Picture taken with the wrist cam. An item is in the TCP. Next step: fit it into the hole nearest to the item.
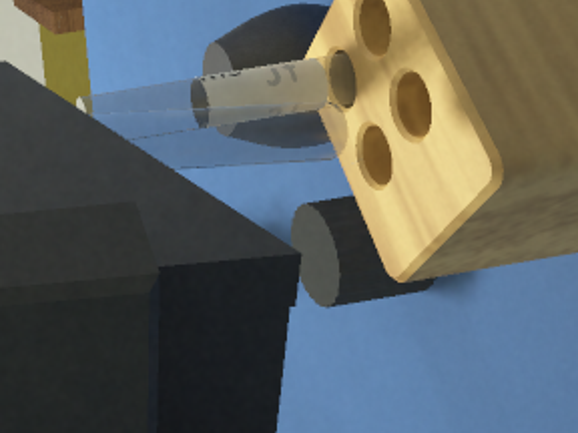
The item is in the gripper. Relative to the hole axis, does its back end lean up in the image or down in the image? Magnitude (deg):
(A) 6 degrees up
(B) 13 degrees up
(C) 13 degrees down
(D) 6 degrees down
A
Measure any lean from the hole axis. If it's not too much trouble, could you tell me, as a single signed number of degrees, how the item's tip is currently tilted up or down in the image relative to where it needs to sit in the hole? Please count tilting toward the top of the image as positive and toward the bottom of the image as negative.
-6°
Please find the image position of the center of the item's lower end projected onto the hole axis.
[323, 120]
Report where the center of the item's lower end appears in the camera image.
[332, 130]
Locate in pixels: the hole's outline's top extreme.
[404, 72]
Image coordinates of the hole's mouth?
[409, 105]
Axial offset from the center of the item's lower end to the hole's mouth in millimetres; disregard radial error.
13 mm
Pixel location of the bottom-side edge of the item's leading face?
[334, 157]
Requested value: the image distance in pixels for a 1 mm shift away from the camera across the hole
3.6
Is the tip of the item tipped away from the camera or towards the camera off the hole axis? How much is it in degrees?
away, 7 degrees
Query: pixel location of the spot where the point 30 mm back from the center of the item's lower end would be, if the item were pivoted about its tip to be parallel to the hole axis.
[131, 164]
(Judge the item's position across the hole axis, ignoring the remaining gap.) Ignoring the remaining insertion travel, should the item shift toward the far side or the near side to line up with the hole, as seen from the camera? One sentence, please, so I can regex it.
It should shift toward the far side.
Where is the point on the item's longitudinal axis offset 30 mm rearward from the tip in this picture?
[136, 141]
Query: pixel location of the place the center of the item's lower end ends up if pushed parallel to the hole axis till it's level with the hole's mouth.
[420, 115]
